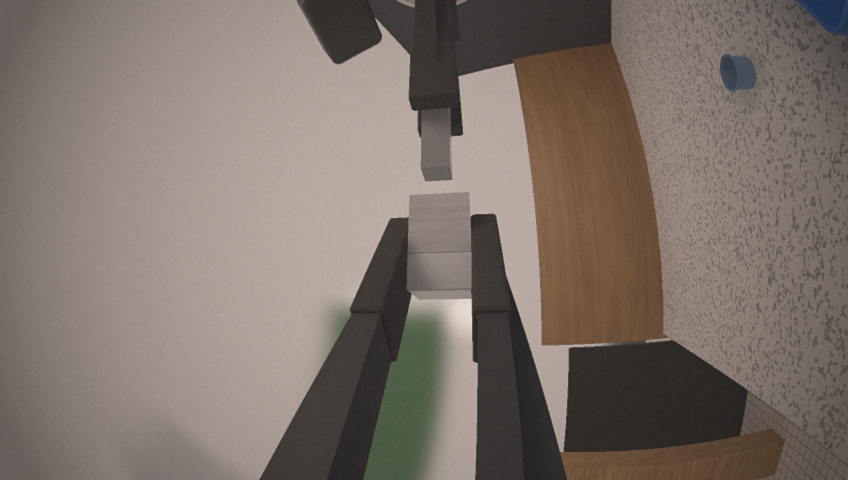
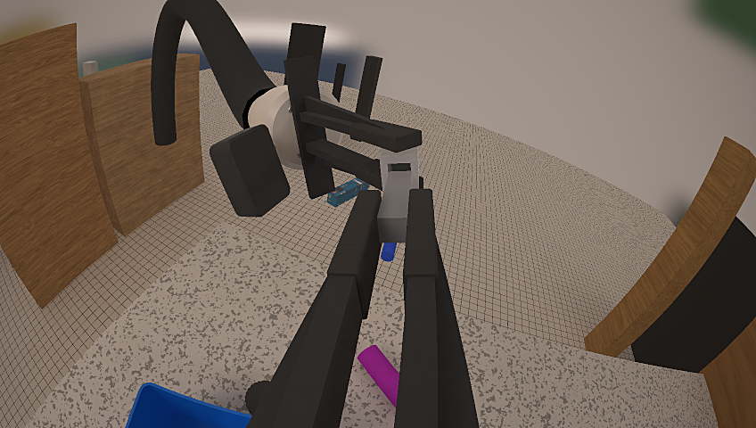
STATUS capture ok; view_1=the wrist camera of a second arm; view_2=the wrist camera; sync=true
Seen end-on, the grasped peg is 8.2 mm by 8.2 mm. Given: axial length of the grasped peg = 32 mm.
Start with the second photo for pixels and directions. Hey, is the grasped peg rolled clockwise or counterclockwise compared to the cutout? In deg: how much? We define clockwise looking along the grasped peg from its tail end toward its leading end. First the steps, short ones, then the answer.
Across its leading end, its midline runs from (389, 181) to (412, 181)
Matched to the cutout, that would run from (389, 181) to (412, 181)
So it's rolled about 0°
Answer: 0°

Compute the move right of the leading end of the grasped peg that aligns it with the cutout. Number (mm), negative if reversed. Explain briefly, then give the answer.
Leading end at (401, 181), cutout at (399, 173)
Gap along the axis ≈ 10.5 mm
Pushed straight in, it lands at (402, 170)
Its miss has a component of 2.4 px right
Scale that way ≈ 2.53 px/mm
Offset = 2.4 / 2.53 = 0.9 mm
Answer: -0.9

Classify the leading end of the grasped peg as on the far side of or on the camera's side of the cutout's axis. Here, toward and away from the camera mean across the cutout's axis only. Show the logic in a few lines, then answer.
The second photo: leading end at (401, 181), cutout at (399, 173)
The first photo: leading end at (437, 174), cutout at (442, 205)
Let g be the gap along the axis, d the offset away from the second photo's camera, and s the offset to the right in the second photo
s ≈ 0.9 mm
In the second photo it looks 2.6 mm out along the axis: 0.4 g + 0.92 d - 0.01 s = 2.6
In the first photo it looks 9.0 mm out along the axis: 0.91 g + 0.12 d - 0.39 s = 9.0
Solving: g = 10.5 mm, d = -1.7 mm
Answer: camera's side
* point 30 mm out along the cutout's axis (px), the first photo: (441, 117)
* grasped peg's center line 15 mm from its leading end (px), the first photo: (436, 131)
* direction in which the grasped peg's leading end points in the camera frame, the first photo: [-0.01, 0.95, -0.30]
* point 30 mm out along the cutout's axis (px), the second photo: (393, 212)
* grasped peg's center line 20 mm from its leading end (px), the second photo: (396, 209)
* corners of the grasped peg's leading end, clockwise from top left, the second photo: (389, 171), (411, 170), (412, 191), (390, 191)
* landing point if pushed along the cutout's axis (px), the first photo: (437, 207)
